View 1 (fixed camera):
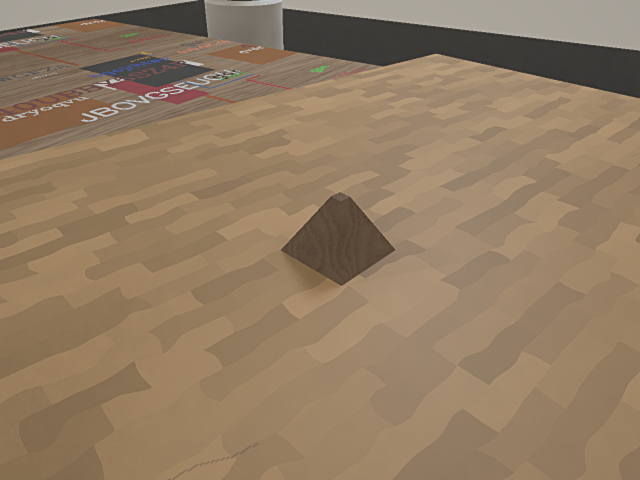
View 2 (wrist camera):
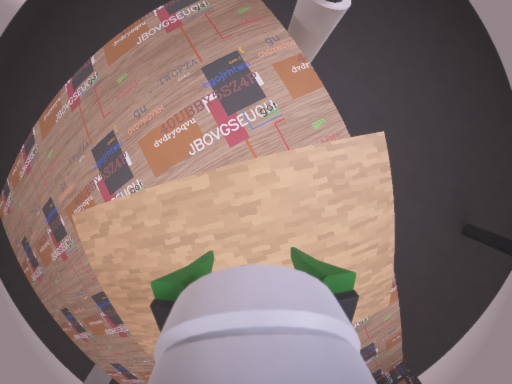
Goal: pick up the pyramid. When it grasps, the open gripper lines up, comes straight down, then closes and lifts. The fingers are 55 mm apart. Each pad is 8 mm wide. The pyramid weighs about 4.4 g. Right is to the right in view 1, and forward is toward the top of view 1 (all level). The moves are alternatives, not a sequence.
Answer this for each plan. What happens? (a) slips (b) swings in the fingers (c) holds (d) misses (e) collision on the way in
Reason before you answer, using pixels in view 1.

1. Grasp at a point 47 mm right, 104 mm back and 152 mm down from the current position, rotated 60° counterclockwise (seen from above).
Open fingertips: [367, 240] and [382, 333]
Their height above the table: -12 mm
Way in: a finger hits the table at [360, 212].
Answer: e

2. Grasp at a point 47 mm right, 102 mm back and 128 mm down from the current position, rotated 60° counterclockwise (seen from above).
Open fingertips: [371, 185] and [388, 268]
Their height above the table: 12 mm
Way in: clear.
The fingers overlap it by 1 mm from their tips.
They meet a corner or a slope.
That's too steep for friction to hold.
Answer: a
